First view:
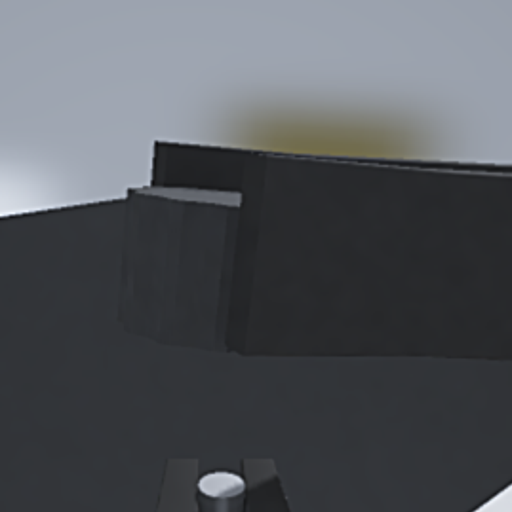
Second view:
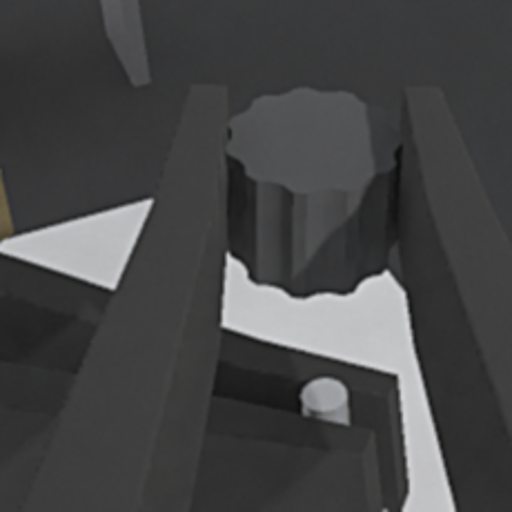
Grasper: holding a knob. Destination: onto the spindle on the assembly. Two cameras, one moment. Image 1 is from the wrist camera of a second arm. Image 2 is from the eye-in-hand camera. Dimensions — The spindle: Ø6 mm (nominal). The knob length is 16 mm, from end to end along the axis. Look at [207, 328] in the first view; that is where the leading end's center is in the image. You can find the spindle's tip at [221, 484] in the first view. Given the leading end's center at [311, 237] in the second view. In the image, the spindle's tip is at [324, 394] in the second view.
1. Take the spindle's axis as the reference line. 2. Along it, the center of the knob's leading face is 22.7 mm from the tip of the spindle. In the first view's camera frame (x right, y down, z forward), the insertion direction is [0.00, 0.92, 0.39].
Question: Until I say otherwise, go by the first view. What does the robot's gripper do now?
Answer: Swing the knob's rear end 5° left and 8° closer to the camera, pivoting on its leading end. Move the knob 2 mm right and 1 mm farther from the camera. Then guide it straight on.
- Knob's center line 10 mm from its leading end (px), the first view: [215, 246]
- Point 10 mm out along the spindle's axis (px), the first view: [223, 417]
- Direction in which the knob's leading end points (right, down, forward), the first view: [-0.10, 0.96, 0.26]
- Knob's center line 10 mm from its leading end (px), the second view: [312, 174]
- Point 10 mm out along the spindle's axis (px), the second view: [319, 332]
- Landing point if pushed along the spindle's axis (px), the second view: [323, 382]
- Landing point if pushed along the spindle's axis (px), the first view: [205, 489]
